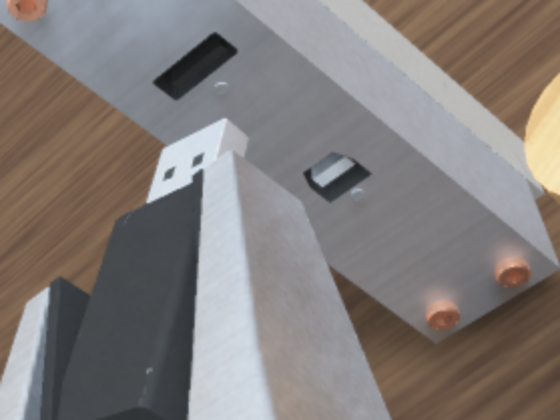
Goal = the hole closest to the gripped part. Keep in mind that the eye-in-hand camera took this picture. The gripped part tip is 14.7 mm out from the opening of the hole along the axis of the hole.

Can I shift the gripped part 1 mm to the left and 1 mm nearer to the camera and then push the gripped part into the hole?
No. Tilt the gripped part's tail end 14.7° to the right and 7.7° nearer to the camera, pivoting on its leading end. Then make that move, and push it straight in.
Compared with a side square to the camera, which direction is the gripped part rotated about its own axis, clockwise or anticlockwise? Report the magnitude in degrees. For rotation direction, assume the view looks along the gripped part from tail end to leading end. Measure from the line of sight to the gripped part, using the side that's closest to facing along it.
35.1° clockwise
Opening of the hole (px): [195, 67]
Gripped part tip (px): [205, 142]
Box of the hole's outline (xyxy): [151, 30, 240, 101]
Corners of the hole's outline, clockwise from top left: [151, 82], [214, 30], [240, 51], [176, 101]
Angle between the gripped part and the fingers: 17.1°
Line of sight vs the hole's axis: 38.3°
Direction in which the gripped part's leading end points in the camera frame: [0.25, -0.64, 0.73]
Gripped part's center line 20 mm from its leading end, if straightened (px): [212, 261]
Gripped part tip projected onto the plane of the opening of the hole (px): [200, 71]
